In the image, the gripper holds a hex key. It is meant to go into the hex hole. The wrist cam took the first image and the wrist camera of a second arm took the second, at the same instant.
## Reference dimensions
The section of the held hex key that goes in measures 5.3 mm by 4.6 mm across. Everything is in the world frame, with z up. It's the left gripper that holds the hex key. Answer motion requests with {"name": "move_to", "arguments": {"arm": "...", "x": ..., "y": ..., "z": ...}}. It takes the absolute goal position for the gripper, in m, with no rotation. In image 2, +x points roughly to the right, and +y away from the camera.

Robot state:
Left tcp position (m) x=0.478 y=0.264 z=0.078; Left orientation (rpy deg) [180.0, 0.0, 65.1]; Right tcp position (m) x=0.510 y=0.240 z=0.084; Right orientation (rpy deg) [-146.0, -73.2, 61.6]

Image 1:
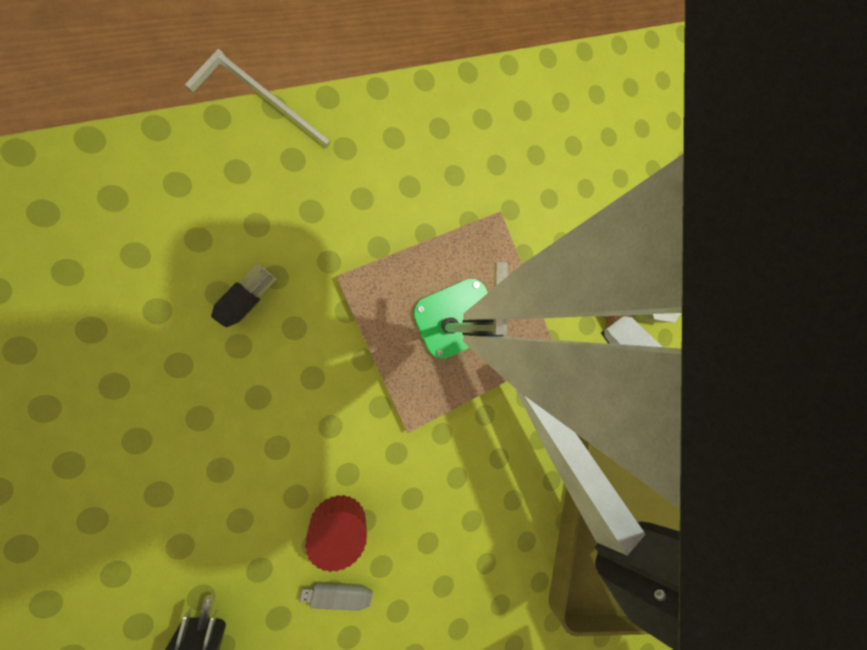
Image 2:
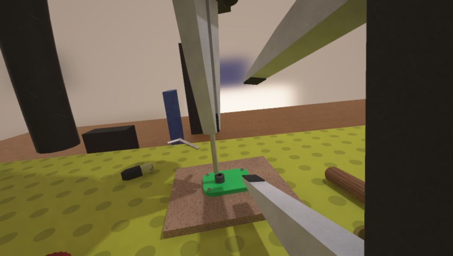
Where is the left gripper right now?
x=0.478 y=0.264 z=0.078

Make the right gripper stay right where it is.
{"name": "move_to", "arguments": {"arm": "right", "x": 0.510, "y": 0.240, "z": 0.084}}

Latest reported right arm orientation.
[-146.0, -73.2, 61.6]
